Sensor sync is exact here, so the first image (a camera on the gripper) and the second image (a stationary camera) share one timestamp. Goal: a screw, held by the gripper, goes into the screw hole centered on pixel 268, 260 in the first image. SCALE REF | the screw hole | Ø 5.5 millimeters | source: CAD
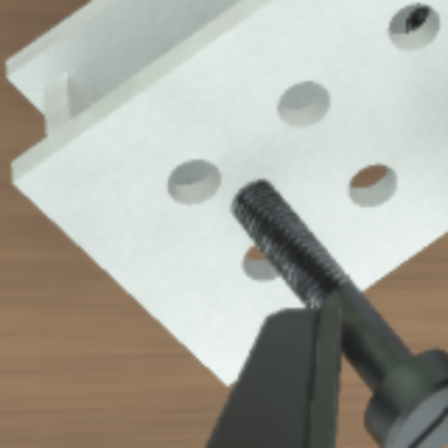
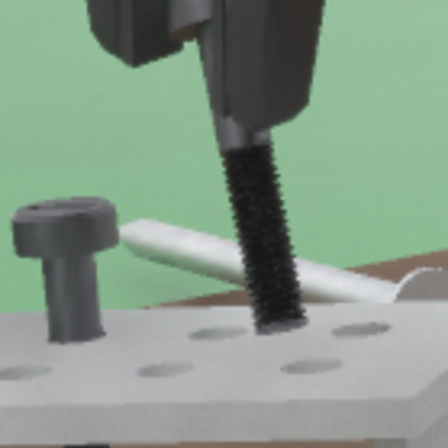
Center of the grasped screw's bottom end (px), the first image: [251, 198]
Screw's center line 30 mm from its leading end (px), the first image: [427, 415]
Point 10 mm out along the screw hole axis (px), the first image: [287, 325]
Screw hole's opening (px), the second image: [360, 330]
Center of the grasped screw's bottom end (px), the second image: [282, 329]
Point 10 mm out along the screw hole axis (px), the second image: [350, 219]
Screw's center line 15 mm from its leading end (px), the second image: [248, 162]
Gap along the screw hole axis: 2.5 mm
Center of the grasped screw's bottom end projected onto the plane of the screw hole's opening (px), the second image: [284, 356]
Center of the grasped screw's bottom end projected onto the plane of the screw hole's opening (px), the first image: [246, 183]
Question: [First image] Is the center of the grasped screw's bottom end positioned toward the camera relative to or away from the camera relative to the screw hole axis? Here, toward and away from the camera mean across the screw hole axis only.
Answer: Toward
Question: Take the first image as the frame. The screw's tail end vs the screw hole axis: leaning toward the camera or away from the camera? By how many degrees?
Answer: Away, 12°
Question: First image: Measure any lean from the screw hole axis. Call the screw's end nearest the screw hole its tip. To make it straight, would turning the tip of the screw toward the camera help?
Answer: No
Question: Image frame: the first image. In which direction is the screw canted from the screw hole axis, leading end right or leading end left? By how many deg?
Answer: Left, 17°
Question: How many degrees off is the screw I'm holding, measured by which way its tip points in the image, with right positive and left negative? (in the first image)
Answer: -17°
